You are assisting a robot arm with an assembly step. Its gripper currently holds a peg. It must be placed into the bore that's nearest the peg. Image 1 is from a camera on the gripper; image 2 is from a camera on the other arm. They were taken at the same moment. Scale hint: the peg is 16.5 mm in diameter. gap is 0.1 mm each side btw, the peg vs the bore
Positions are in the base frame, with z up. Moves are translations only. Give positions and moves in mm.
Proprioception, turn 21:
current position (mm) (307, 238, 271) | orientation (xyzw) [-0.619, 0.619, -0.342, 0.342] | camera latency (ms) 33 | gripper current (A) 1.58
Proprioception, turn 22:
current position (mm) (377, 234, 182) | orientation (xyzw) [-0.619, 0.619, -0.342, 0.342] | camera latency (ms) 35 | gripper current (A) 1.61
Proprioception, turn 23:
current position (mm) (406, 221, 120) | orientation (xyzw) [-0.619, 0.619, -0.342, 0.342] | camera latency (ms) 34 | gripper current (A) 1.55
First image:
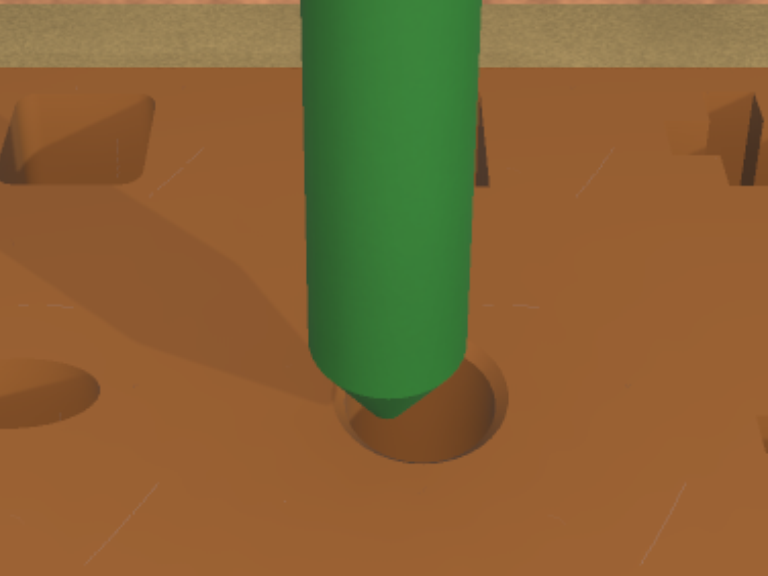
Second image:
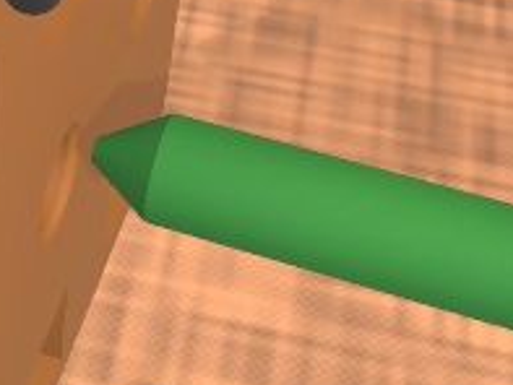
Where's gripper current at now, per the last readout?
1.55 A
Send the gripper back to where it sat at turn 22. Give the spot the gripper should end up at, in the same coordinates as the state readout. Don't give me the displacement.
(377, 234, 182)
